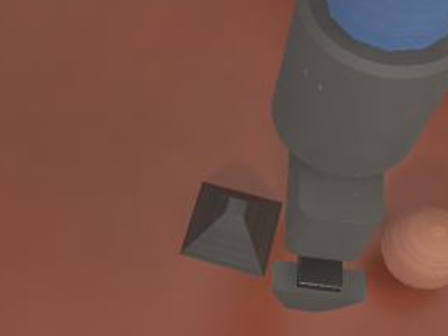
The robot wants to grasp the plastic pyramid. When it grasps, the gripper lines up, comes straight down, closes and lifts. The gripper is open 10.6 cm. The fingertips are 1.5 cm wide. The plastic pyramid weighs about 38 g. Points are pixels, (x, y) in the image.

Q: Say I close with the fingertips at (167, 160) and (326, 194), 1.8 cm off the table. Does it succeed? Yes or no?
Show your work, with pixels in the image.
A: Way in: clear.
Between the pads: nothing. They close 0.6 cm to the side of it.
Answer: No
